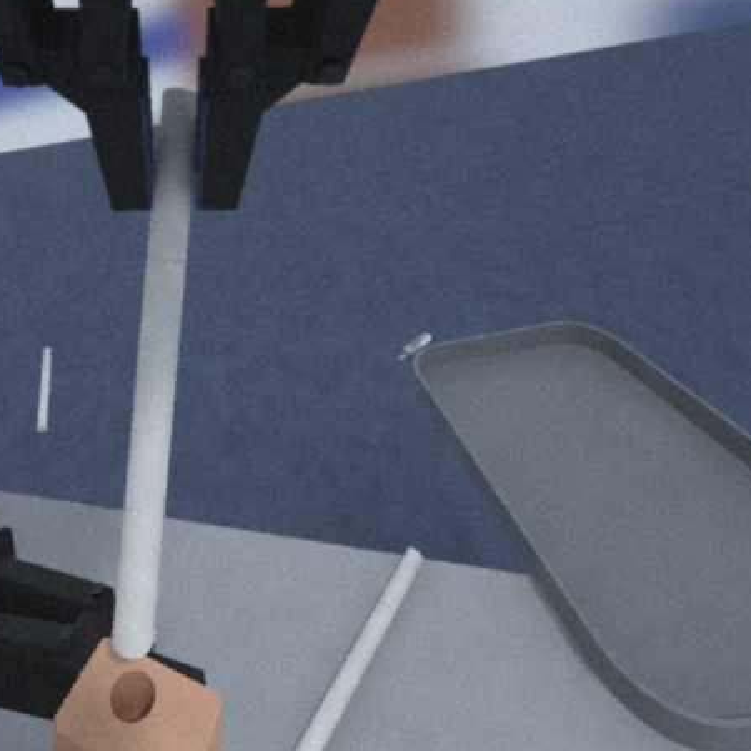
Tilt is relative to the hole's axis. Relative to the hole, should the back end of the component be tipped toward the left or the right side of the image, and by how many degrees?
Toward the left side, 6 degrees

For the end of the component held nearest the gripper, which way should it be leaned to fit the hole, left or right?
left

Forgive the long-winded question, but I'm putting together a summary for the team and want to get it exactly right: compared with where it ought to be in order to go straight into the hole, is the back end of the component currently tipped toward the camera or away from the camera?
Away

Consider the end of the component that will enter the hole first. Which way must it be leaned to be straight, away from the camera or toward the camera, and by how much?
Away from the camera, 3°

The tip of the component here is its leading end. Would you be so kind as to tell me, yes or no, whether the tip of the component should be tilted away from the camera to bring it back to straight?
Yes

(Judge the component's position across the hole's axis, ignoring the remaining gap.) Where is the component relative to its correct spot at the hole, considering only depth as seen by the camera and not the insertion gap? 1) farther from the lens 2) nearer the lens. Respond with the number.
1

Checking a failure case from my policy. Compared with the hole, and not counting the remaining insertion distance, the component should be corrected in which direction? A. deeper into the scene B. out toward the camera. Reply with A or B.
B

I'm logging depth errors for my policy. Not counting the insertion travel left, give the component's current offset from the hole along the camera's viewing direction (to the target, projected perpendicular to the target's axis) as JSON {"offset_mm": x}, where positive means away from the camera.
{"offset_mm": 3.2}
